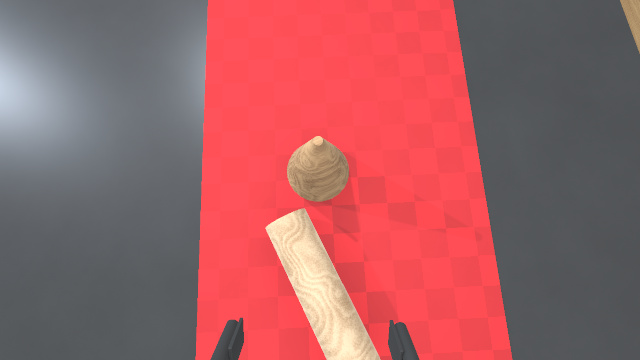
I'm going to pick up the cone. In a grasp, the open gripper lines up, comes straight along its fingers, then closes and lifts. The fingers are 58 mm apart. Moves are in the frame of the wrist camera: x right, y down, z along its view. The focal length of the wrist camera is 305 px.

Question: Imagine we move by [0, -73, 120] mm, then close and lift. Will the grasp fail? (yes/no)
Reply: no

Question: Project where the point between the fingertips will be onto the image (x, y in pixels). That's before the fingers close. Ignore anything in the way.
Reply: [318, 163]

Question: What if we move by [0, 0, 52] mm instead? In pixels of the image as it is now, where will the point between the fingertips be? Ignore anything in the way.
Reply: [317, 285]

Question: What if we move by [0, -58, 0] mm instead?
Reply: [316, 185]

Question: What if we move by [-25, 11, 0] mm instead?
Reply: [253, 358]
